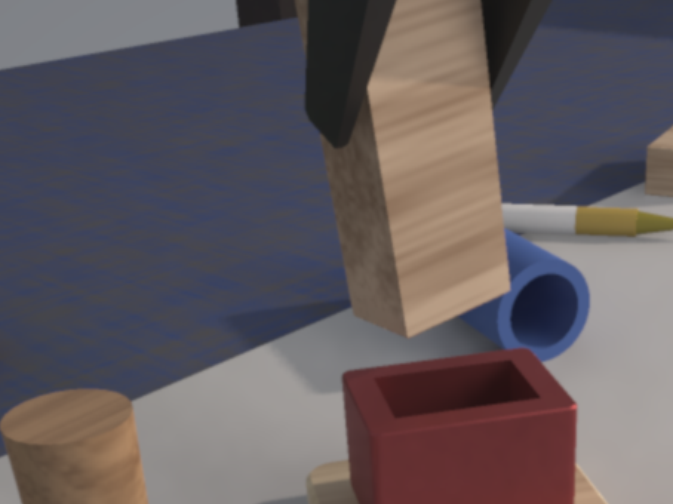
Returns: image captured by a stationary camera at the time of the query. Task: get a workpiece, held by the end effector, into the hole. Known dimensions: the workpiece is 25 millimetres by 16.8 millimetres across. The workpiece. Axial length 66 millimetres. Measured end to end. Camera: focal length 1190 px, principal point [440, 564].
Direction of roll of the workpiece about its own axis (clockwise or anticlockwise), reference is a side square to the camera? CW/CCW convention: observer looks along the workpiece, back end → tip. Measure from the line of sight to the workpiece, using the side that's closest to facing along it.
anticlockwise

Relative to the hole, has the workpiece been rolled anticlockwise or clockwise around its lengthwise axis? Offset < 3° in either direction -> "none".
anticlockwise

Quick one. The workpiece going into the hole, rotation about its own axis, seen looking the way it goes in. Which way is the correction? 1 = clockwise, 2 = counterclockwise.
1

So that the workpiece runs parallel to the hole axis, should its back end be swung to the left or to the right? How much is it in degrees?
right, 6°

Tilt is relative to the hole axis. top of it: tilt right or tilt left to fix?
right

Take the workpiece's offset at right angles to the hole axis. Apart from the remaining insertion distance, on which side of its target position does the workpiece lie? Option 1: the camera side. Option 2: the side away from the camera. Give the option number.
2

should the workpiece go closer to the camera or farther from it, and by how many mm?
closer to the camera, 16 mm
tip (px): [432, 304]
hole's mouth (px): [455, 387]
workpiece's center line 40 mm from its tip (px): [400, 86]
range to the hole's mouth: 22.0 cm
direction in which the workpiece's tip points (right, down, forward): [0.13, 0.81, 0.58]
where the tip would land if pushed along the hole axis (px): [434, 354]
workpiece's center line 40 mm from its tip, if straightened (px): [423, 81]
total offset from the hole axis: 17 mm
